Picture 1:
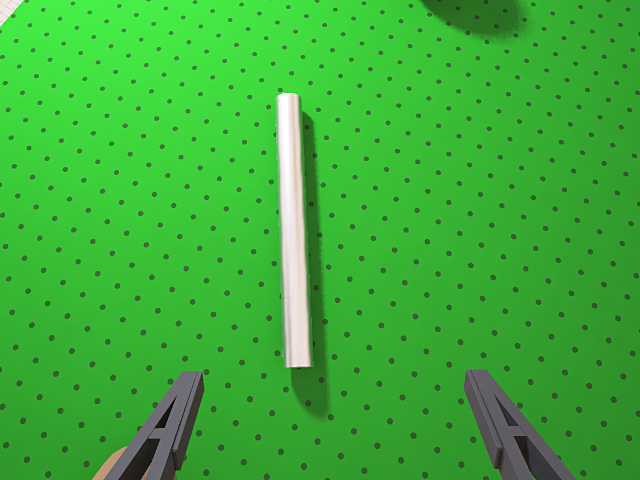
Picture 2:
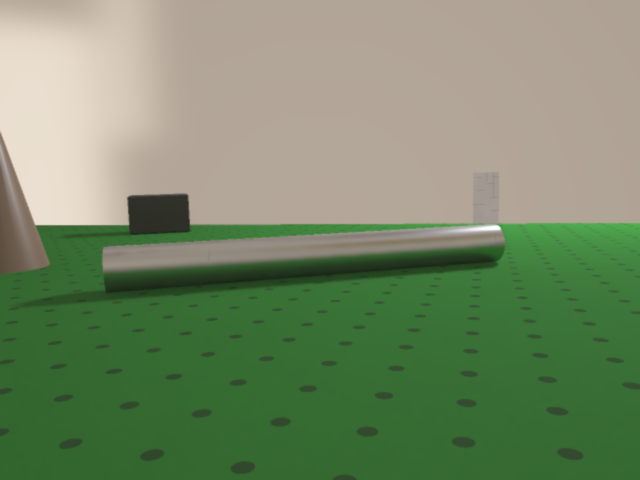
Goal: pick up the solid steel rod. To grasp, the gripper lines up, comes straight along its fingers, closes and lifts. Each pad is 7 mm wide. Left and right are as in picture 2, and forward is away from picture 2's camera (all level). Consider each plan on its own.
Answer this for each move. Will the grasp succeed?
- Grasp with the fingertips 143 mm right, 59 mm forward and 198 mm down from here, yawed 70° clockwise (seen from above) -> No
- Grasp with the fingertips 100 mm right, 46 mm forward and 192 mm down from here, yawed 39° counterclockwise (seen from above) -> No
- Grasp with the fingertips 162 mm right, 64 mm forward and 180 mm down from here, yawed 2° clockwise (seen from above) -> No
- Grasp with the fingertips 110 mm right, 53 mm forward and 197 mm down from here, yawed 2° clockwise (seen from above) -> Yes
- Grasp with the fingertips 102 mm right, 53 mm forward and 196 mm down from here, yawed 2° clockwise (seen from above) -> Yes
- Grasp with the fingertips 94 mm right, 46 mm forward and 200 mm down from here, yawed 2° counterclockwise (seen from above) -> Yes
